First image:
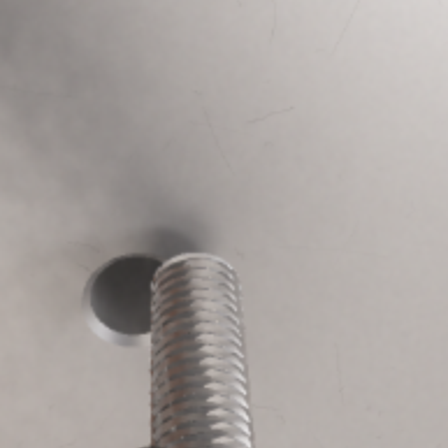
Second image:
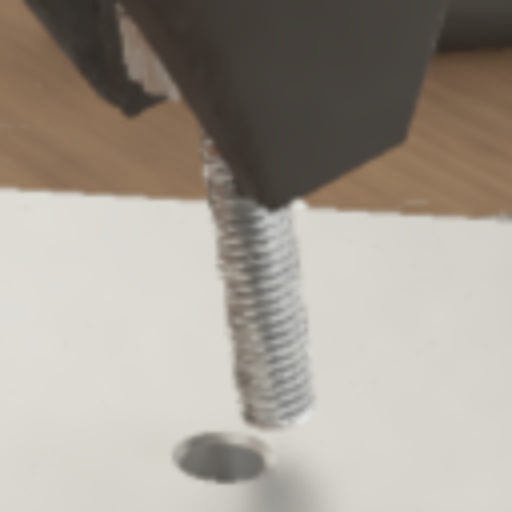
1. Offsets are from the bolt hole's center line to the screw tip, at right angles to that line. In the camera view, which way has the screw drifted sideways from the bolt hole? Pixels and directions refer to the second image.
To the right
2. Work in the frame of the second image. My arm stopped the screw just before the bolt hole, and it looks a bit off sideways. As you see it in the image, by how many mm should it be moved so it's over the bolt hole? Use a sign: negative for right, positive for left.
+5.1 mm
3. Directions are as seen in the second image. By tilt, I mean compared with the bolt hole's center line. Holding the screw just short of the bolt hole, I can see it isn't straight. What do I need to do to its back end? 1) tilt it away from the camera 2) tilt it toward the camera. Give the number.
1
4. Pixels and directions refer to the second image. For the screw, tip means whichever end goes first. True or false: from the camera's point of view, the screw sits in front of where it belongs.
False
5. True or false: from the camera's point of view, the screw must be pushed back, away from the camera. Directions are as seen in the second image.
False
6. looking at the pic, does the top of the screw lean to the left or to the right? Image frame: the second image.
left
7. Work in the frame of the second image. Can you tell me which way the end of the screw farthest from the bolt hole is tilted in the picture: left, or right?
Left
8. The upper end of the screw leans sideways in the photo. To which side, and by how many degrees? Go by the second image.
Left, 8.1°
